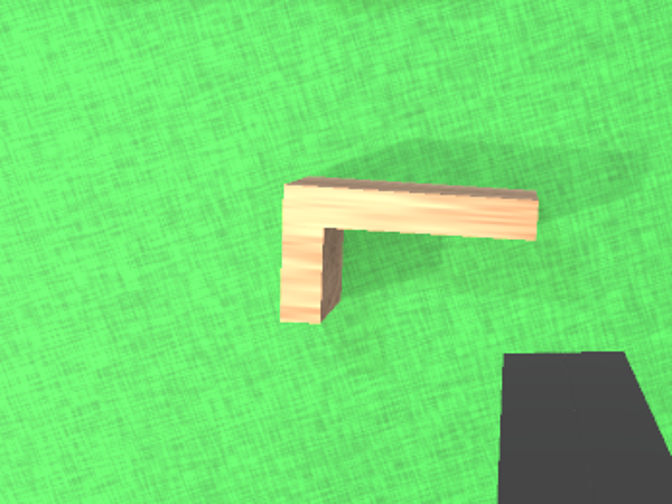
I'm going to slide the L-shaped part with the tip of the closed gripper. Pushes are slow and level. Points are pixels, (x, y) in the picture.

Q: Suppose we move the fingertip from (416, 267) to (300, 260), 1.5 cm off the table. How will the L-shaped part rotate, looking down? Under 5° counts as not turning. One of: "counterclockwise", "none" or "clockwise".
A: clockwise

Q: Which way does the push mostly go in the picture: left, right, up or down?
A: left
